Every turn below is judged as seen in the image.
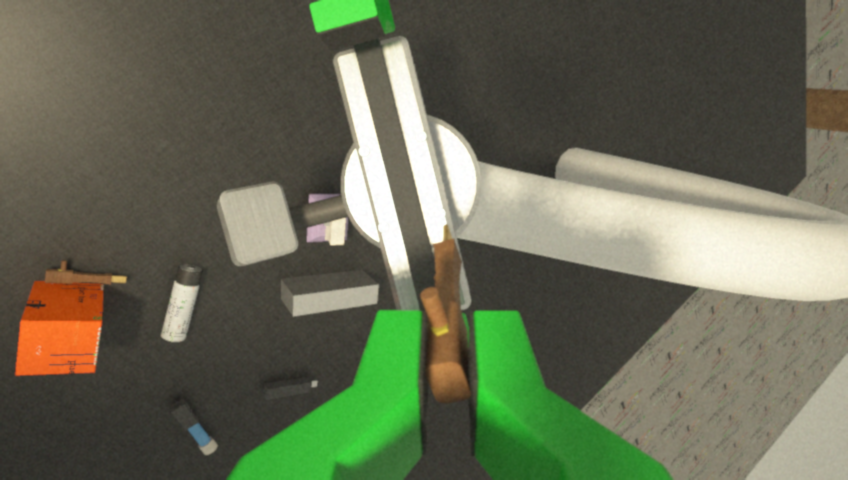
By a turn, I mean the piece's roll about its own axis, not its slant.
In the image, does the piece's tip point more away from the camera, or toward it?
Away
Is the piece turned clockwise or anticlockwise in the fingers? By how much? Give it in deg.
Anticlockwise, 15°
